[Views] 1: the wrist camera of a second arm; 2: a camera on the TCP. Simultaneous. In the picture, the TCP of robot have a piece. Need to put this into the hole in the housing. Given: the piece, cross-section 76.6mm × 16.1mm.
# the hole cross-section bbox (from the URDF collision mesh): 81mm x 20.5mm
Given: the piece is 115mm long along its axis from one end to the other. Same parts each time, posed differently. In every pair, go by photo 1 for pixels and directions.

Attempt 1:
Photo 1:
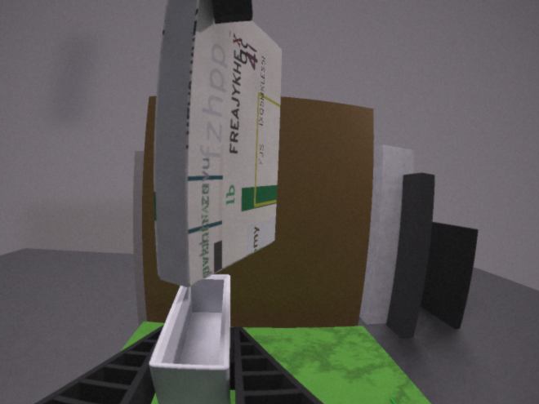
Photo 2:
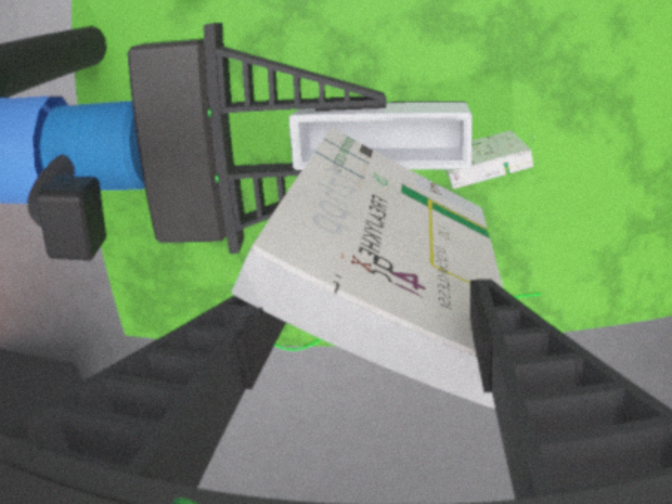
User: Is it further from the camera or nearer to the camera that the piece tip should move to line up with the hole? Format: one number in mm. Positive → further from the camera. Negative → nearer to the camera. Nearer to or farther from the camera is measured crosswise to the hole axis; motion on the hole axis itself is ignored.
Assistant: -9.1
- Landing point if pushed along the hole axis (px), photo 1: [227, 298]

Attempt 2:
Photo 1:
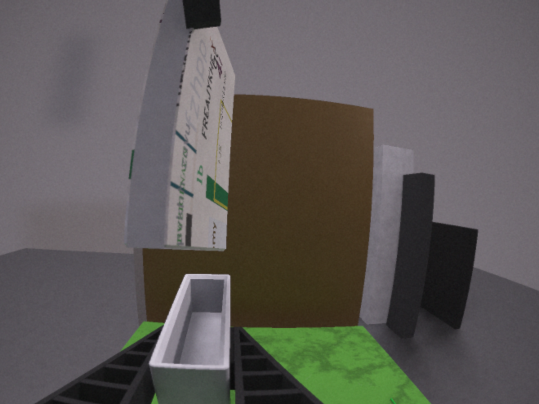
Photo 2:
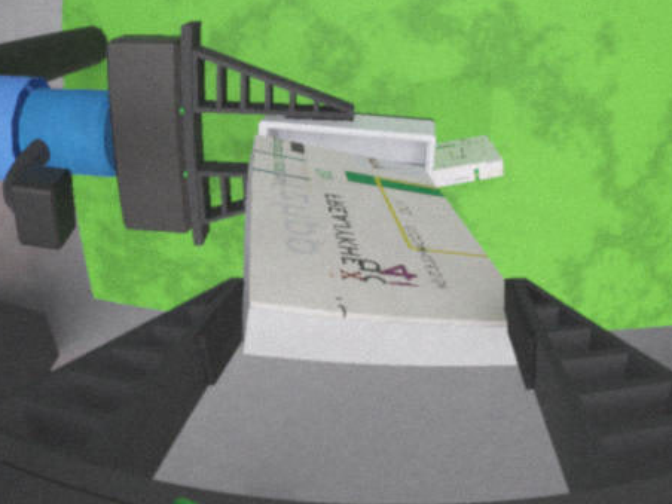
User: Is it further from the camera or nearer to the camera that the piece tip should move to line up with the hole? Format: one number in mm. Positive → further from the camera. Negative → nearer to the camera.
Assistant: -1.7
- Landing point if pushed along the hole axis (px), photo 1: [190, 306]

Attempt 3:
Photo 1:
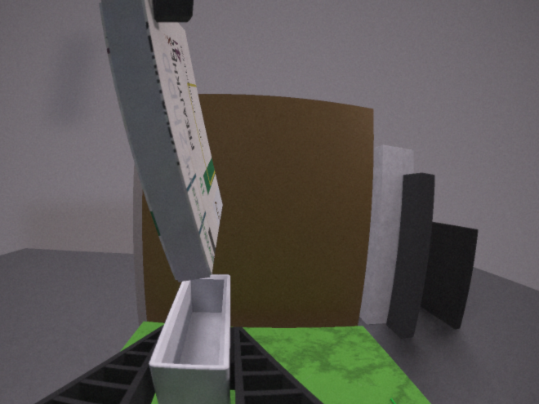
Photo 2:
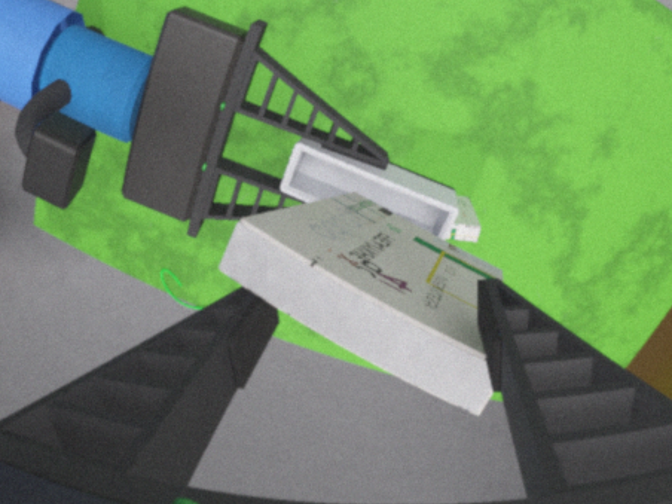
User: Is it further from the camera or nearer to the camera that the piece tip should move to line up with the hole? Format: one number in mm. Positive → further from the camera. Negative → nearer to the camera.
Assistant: -28.2
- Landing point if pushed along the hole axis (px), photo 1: [205, 284]
